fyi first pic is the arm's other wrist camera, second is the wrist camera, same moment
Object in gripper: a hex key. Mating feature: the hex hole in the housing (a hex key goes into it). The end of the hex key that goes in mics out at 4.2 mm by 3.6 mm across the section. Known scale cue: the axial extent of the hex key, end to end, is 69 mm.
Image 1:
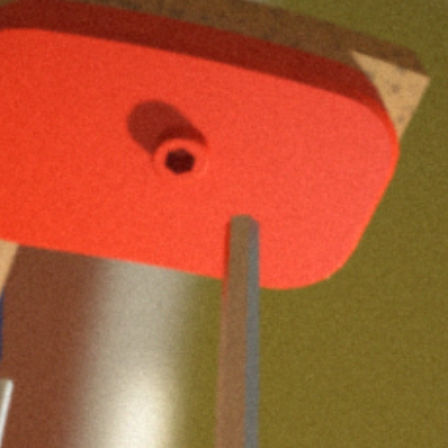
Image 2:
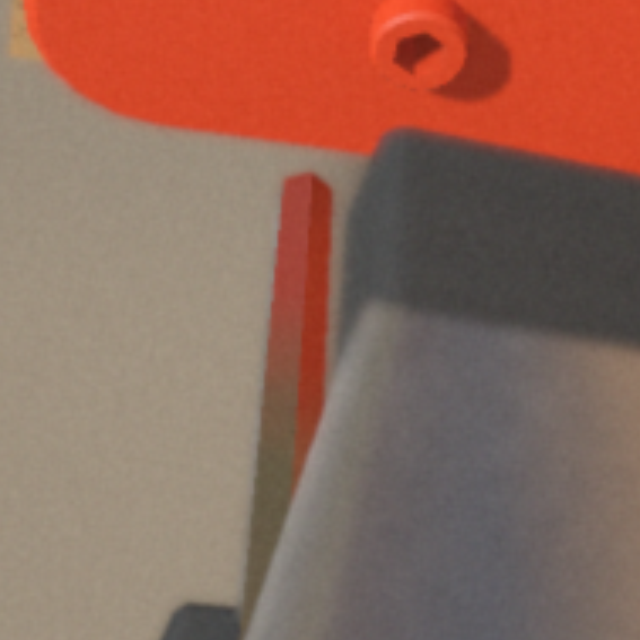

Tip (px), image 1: [242, 223]
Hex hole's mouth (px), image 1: [179, 161]
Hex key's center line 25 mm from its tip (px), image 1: [237, 410]
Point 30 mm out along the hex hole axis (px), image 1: [164, 312]
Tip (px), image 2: [305, 192]
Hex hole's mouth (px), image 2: [420, 54]
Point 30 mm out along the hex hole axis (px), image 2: [421, 340]
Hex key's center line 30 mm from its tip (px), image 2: [283, 490]
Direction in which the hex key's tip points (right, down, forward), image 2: [-0.14, -0.48, 0.87]
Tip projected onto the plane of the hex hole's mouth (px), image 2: [315, 62]
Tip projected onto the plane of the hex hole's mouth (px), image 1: [240, 159]
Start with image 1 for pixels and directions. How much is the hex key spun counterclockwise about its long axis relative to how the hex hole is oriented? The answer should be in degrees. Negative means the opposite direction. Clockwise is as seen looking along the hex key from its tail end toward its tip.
-6
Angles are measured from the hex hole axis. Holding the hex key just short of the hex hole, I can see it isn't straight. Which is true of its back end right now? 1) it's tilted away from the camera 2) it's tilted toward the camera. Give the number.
1
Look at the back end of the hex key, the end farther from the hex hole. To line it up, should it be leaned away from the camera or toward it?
Toward it
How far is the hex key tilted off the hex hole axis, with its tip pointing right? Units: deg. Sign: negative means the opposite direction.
2
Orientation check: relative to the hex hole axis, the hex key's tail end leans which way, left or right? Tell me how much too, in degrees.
Left, 2°
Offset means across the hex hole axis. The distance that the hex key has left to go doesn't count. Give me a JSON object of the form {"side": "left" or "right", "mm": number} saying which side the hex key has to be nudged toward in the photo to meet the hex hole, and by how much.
{"side": "left", "mm": 8.2}
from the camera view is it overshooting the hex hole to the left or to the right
to the right
